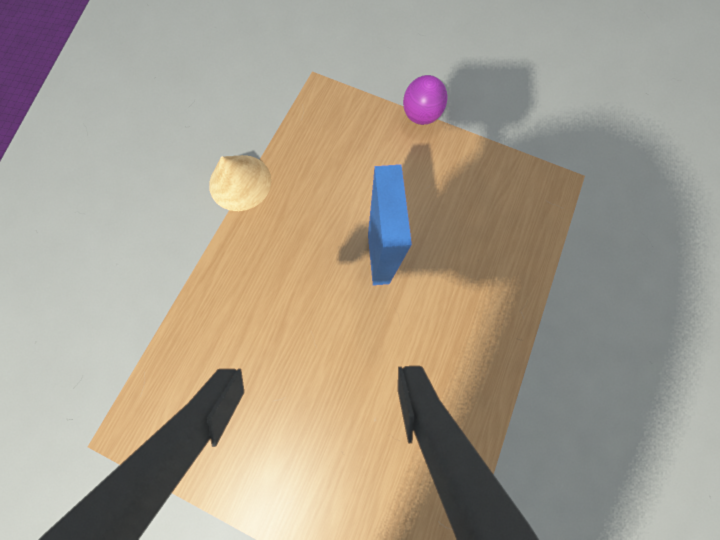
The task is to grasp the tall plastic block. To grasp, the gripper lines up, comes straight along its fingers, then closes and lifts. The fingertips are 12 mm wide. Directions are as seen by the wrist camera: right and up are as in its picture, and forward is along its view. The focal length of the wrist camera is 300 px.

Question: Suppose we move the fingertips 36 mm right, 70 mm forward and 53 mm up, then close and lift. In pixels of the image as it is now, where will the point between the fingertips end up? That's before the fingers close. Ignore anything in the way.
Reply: (390, 257)

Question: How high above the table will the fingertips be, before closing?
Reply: 70 mm

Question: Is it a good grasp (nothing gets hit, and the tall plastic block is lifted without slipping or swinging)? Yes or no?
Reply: Yes

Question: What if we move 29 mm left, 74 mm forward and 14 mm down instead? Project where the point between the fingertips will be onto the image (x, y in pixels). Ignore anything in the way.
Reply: (291, 359)

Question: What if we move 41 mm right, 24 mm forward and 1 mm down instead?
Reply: (409, 364)

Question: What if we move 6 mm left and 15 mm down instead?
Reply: (307, 414)
